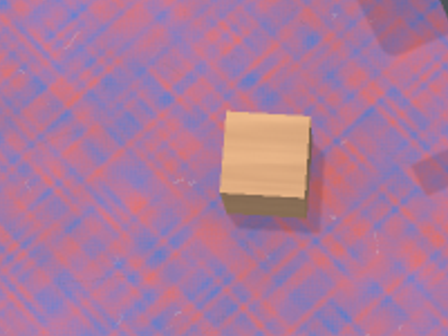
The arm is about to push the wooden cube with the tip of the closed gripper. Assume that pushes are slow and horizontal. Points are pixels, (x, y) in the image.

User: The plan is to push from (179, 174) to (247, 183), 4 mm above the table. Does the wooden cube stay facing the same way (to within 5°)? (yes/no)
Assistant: no
